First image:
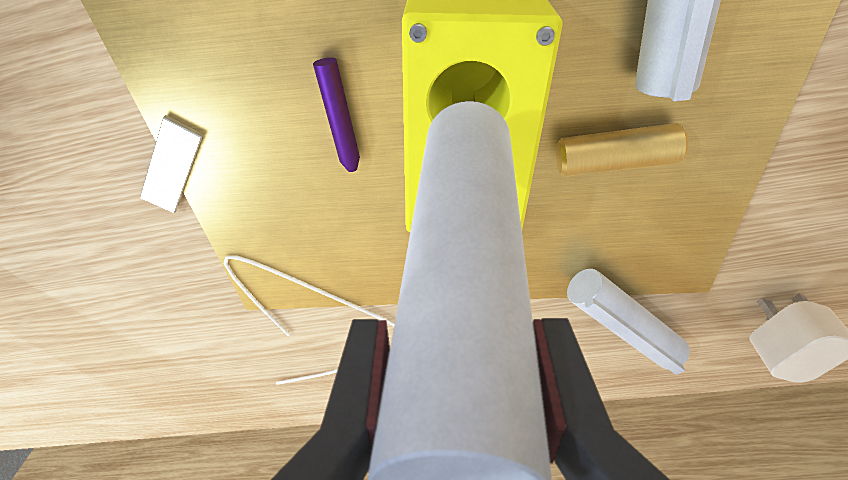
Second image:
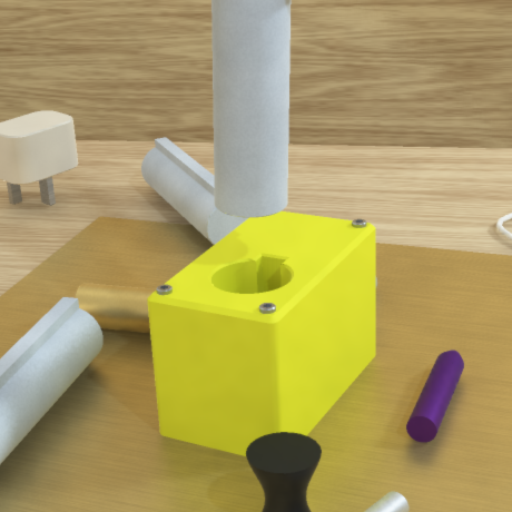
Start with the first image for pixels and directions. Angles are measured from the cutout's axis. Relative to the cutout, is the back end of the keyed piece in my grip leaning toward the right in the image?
No

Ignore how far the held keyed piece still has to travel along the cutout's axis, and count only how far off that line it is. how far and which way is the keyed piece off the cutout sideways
1.4 mm left

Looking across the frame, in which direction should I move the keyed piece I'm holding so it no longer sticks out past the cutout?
To the right.

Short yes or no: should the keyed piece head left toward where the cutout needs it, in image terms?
No

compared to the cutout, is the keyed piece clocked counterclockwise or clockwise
counterclockwise
